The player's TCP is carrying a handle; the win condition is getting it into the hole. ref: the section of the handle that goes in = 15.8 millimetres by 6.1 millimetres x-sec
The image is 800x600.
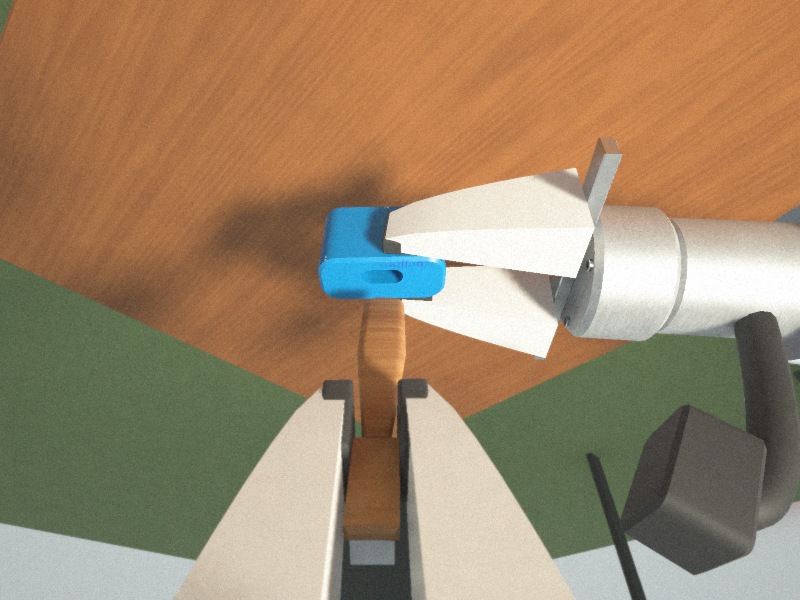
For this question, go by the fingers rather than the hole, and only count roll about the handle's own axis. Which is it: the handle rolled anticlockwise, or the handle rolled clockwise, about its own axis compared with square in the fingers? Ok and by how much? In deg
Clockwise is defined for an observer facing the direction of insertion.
0 deg
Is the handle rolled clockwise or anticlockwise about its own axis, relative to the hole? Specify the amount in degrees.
2 deg clockwise
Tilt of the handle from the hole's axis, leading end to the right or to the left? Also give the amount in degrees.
1 deg right
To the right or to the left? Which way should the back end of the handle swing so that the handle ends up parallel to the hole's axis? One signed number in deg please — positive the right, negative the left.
1
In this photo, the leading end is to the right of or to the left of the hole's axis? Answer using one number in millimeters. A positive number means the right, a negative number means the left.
0.9
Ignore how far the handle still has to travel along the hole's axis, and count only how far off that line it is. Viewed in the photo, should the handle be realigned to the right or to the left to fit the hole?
Left
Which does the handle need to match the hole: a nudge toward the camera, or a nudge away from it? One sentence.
It needs a nudge away from the camera.
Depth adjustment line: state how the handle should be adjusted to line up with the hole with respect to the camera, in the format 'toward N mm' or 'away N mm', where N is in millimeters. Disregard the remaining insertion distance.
away 2.0 mm
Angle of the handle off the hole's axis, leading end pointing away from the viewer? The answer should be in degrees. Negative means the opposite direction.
22
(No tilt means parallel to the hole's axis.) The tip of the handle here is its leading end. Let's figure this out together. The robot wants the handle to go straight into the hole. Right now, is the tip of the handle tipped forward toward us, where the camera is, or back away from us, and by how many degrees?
Back away from us, 22 degrees.
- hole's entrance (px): (382, 276)
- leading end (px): (384, 301)
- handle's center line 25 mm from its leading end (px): (382, 332)
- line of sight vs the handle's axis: 26 deg
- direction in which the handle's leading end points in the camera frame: [-0.01, -0.43, 0.90]
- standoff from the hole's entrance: 16.2 mm
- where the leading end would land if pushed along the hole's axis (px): (384, 273)
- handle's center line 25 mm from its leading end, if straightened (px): (384, 352)
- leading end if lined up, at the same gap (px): (382, 304)
